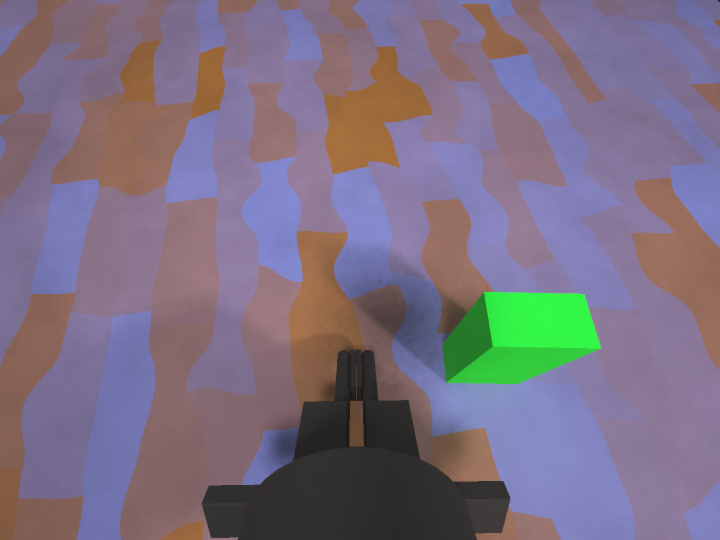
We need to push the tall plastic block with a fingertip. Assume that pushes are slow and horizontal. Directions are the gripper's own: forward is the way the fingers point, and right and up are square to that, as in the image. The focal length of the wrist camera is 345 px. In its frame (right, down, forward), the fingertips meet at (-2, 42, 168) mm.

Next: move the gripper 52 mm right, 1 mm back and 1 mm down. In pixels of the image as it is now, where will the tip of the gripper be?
(462, 359)

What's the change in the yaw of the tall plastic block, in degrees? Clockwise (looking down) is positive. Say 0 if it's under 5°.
0

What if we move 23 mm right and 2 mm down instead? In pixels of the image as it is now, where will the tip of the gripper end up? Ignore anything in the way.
(403, 360)
